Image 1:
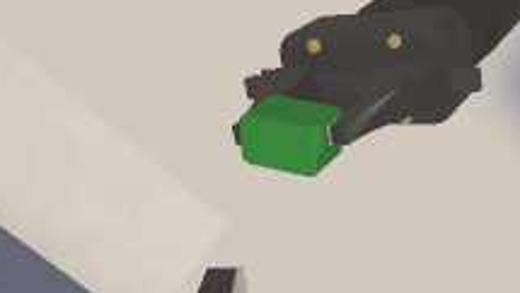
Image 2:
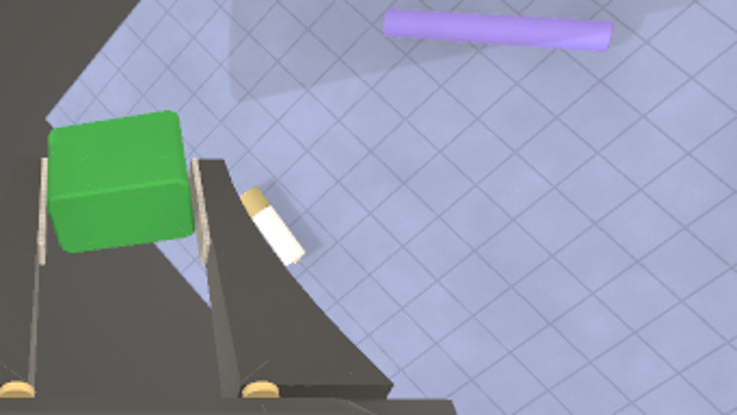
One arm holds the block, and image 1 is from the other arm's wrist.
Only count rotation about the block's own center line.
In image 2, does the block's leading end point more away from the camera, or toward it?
away
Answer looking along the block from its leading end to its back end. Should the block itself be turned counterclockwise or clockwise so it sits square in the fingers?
counterclockwise
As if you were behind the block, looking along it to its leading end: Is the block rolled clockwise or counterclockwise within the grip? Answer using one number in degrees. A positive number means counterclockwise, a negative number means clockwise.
12
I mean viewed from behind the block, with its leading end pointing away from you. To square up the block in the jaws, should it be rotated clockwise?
yes
